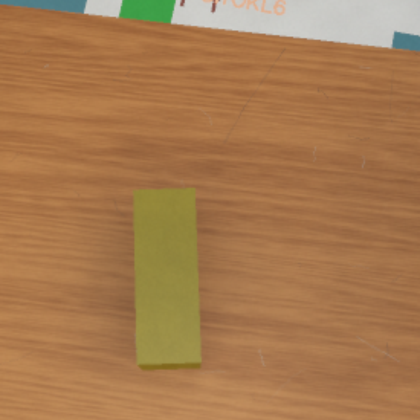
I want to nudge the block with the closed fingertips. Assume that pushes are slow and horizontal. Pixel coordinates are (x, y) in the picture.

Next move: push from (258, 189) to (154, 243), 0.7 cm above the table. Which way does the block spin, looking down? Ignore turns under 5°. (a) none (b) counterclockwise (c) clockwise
b
